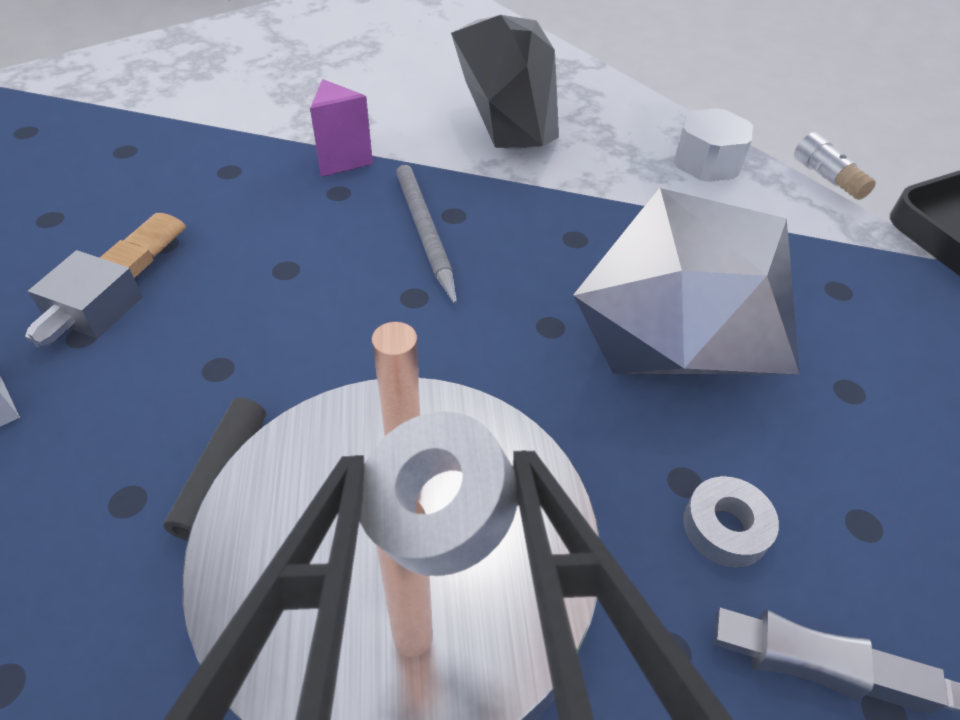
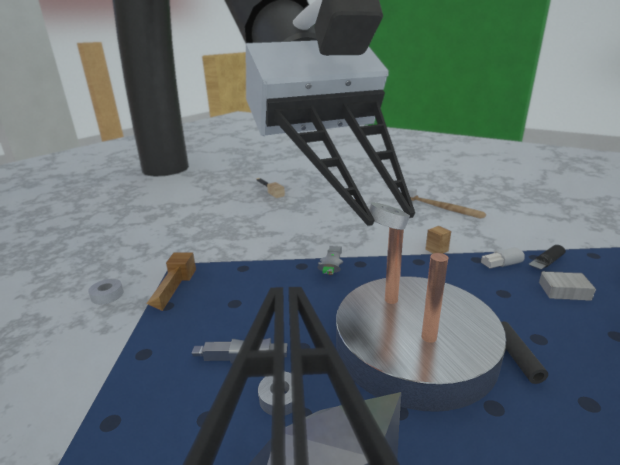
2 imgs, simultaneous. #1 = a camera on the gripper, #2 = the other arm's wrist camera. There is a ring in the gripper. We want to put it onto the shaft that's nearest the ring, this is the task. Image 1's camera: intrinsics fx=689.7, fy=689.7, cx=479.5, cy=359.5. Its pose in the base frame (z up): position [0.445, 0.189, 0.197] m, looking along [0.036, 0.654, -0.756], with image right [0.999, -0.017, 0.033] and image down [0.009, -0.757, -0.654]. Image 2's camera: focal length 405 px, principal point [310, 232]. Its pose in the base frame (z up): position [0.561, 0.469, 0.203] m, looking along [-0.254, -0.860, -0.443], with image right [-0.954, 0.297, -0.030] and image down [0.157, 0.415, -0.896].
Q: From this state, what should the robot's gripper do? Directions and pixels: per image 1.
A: Swing the ring's upper end 21 degrees right and 2 degrees away from the camera, pivoting on its lower end. Move the ring 8.7 mm left. Then guide it straight on.
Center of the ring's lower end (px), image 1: [447, 502]
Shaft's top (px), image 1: [399, 520]
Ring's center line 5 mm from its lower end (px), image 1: [436, 490]
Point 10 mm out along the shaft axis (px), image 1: [396, 492]
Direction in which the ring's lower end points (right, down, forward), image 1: [0.31, 0.56, 0.76]
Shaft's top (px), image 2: [396, 227]
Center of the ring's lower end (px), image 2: [385, 222]
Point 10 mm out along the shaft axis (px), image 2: [397, 213]
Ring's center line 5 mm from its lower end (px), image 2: [388, 215]
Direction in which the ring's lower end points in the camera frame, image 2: [-0.28, 0.92, 0.27]
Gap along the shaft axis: 5.4 mm
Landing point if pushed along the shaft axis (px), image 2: [385, 229]
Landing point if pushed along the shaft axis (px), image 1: [447, 517]
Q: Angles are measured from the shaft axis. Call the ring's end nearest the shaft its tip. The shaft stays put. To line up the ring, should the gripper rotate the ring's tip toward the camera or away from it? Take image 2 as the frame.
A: Rotate the tip 14° away from the camera.
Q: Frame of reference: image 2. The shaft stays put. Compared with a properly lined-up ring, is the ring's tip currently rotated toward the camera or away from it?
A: The tip is rotated 14° toward the camera.
